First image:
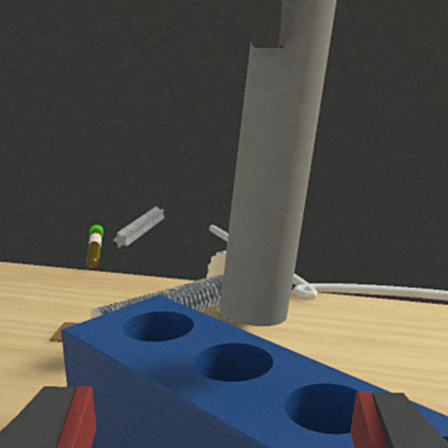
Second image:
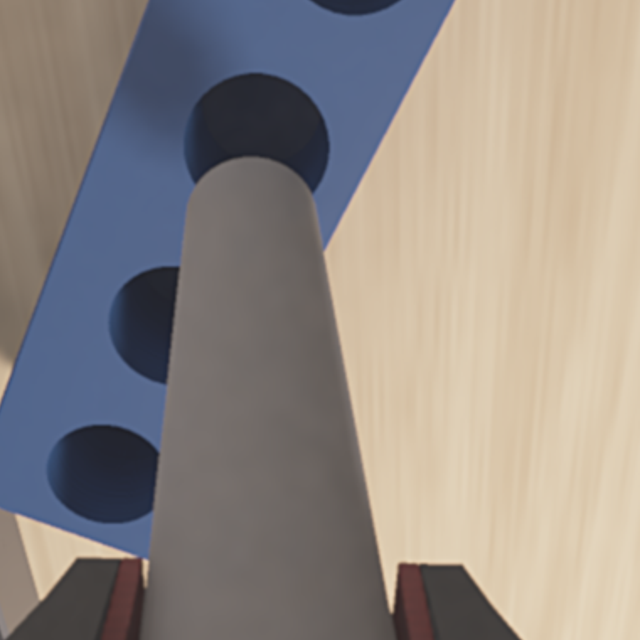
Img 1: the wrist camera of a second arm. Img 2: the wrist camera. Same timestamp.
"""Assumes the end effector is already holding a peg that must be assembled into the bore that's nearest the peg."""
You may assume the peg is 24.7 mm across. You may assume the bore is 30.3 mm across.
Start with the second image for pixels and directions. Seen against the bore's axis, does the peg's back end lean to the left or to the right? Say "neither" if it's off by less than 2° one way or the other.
Right
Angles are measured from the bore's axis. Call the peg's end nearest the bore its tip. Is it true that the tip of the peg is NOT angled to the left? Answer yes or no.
no
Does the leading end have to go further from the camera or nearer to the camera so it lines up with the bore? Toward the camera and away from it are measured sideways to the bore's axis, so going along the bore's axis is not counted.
Nearer
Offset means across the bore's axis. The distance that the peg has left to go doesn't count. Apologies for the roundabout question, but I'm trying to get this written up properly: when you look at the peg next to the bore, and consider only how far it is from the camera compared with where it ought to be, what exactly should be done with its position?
Move it closer to the camera
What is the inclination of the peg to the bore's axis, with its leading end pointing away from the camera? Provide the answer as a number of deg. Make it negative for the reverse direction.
-6
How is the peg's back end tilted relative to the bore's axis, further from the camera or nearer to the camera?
Further
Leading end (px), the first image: (253, 311)
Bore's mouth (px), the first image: (233, 361)
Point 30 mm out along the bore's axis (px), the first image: (232, 287)
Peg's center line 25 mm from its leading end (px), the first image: (262, 246)
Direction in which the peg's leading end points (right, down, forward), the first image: [-0.12, 0.94, 0.31]
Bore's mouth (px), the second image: (256, 149)
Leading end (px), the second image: (251, 220)
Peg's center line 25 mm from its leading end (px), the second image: (254, 284)
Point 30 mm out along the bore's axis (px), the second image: (251, 190)
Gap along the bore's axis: 22 mm
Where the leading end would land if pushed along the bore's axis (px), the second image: (255, 187)
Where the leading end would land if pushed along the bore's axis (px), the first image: (253, 365)
